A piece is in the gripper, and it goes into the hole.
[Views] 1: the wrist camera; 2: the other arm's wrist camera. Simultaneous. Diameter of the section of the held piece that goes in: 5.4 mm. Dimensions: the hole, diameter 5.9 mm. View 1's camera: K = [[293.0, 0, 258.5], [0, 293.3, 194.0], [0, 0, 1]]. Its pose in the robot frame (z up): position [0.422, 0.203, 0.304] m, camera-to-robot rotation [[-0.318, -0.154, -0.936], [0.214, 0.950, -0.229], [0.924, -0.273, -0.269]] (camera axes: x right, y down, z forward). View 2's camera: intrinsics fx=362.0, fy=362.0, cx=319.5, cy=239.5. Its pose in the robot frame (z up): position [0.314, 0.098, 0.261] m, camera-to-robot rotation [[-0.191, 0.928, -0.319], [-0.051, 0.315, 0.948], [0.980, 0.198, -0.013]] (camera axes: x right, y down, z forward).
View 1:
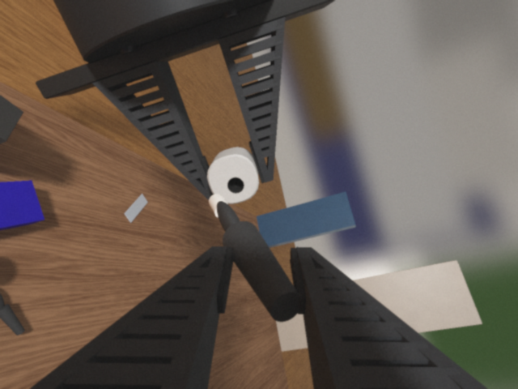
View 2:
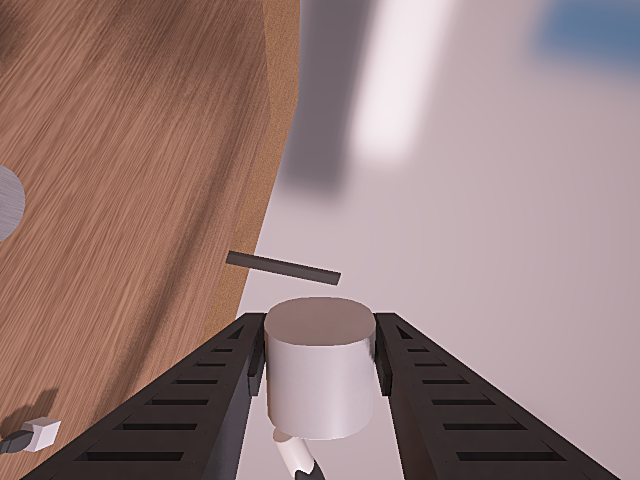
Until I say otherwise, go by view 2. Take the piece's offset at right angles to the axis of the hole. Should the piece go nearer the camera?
Yes
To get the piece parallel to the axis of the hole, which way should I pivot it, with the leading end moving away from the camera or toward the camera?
Away
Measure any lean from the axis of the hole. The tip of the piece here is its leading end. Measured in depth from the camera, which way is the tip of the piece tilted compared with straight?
Toward the camera
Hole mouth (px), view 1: x=235, y=185
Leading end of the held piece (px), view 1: x=216, y=200
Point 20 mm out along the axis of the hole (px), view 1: x=232, y=203
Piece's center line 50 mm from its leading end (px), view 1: x=269, y=282
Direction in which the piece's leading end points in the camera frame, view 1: [-0.35, -0.32, 0.88]
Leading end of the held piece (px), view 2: x=285, y=430
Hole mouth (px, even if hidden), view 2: x=321, y=394
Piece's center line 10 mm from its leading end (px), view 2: x=301, y=464
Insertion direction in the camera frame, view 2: [0.00, -0.97, -0.23]
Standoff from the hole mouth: 8.9 mm
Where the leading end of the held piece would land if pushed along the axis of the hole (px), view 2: x=284, y=391
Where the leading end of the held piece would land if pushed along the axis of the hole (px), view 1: x=218, y=193
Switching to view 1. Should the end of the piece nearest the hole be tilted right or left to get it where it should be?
right
